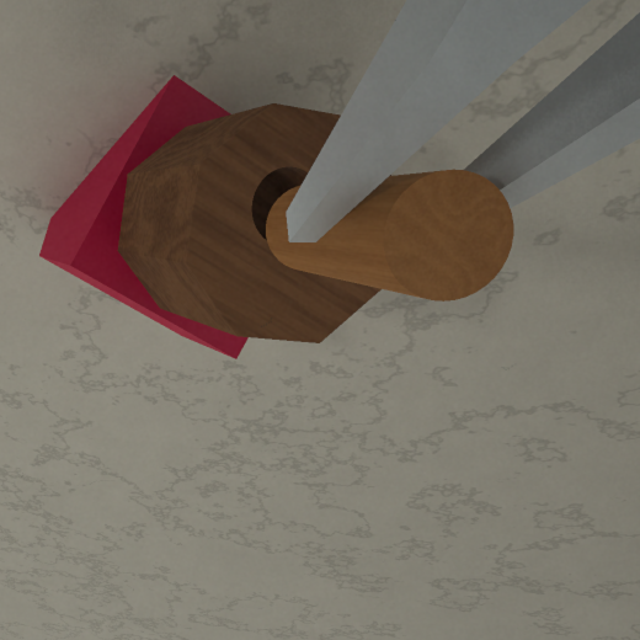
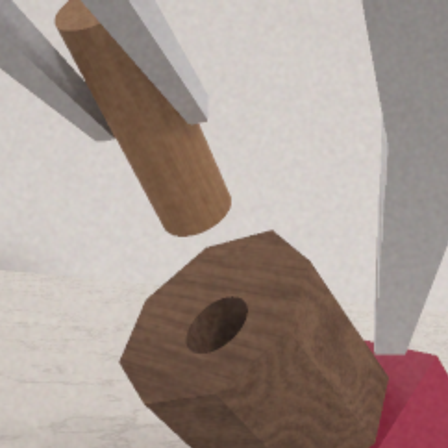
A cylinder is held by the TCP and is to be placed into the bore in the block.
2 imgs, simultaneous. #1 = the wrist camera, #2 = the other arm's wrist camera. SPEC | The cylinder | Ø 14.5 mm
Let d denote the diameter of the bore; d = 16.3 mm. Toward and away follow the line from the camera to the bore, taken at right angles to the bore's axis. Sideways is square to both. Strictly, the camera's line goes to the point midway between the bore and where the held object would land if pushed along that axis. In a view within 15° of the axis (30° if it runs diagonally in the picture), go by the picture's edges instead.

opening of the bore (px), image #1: [287, 207]
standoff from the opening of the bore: 25.8 mm
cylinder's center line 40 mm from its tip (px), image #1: [445, 236]
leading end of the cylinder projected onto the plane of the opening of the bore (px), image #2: [264, 299]
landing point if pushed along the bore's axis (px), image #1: [234, 224]
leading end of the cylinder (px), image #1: [308, 227]
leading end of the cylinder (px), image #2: [196, 211]
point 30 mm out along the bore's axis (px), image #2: [131, 226]
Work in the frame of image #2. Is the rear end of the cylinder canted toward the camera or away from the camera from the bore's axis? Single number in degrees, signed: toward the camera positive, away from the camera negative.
+8
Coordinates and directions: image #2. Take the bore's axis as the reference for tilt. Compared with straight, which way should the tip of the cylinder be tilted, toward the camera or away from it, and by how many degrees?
Toward the camera, 8°
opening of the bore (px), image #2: [216, 324]
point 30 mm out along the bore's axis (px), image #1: [389, 206]
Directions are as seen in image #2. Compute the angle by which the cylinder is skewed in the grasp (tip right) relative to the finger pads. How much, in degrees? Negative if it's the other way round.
0
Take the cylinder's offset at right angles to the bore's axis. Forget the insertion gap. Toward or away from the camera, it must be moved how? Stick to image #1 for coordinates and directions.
Away from the camera
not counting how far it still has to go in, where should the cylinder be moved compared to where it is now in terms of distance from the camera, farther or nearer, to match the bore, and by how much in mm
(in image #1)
farther, 11.9 mm
